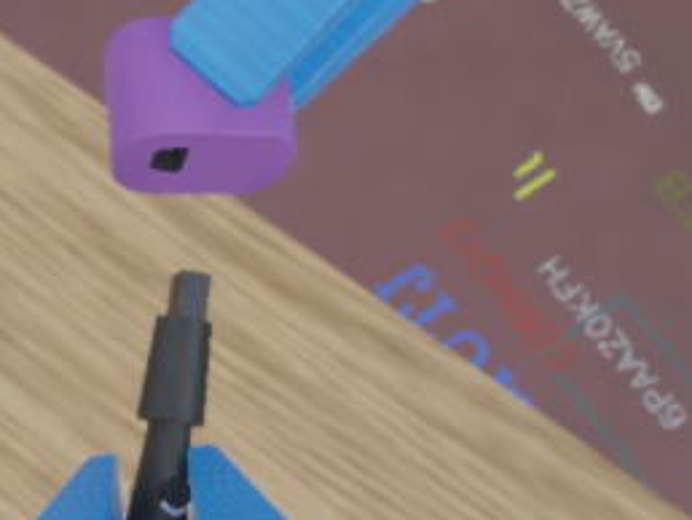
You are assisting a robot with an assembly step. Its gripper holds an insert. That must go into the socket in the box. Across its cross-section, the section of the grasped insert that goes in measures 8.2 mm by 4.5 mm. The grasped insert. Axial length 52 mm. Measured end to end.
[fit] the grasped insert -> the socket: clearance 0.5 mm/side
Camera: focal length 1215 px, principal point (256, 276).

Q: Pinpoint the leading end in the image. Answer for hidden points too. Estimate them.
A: (190, 274)

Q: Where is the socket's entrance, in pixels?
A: (168, 159)

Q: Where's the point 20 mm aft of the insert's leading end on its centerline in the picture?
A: (172, 402)

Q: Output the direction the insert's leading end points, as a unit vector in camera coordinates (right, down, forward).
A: [0.12, -0.97, 0.20]

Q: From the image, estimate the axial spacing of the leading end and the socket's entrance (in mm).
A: 19.9

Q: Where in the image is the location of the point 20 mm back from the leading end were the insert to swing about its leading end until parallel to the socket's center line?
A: (201, 399)

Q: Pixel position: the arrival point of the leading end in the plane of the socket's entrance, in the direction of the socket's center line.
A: (179, 160)

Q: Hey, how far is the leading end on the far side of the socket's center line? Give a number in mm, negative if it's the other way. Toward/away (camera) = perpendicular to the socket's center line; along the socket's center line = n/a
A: 0.5

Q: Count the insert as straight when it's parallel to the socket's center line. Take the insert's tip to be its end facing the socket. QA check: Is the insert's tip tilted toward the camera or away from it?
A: The tip is tilted 10° toward the camera.

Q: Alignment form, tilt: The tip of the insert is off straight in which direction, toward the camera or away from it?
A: The tip is off straight by 10° toward the camera.

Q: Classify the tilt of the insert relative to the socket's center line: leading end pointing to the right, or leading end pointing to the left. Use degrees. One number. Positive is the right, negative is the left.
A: 13

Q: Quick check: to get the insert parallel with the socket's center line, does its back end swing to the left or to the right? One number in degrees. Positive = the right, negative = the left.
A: 13
